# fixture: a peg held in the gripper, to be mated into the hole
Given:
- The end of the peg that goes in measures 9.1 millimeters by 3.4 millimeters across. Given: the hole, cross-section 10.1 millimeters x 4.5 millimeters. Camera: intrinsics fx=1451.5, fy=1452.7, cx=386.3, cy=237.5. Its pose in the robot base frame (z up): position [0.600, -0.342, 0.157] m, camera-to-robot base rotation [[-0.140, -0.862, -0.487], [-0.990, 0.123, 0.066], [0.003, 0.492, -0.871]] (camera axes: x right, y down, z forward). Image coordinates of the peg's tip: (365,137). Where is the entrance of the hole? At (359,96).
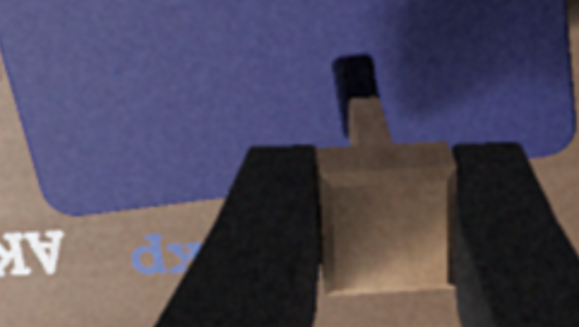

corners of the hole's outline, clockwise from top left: (333,59), (372,53), (384,133), (346,138)
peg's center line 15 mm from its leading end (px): (379,190)
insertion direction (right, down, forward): [0.00, -0.49, 0.87]
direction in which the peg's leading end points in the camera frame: [-0.10, -0.42, 0.90]
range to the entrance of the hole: 16.8 cm
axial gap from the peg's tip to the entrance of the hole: 9.3 mm
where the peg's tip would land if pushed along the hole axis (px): (366,102)
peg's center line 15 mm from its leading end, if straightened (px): (364,201)
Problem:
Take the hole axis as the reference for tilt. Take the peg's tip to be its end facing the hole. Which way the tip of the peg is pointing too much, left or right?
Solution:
It points too much to the left.
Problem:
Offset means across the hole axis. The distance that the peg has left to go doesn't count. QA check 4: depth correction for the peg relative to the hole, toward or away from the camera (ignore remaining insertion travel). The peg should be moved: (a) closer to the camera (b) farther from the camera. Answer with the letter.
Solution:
a
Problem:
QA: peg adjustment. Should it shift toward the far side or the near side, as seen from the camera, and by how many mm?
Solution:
Near side, 0.7 mm
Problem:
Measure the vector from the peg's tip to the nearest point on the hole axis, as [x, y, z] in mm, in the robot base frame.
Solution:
[0.8, 0.7, 0.0]
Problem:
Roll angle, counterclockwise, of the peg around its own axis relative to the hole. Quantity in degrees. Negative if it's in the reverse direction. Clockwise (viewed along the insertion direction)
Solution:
-7
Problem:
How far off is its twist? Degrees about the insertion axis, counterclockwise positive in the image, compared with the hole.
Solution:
-7
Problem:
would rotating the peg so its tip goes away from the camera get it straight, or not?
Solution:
no
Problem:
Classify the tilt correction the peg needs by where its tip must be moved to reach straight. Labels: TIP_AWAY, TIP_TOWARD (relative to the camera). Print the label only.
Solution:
TIP_TOWARD
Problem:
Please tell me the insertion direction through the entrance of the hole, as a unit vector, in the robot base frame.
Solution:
[0.00, 0.00, -1.00]
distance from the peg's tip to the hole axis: 1.0 mm
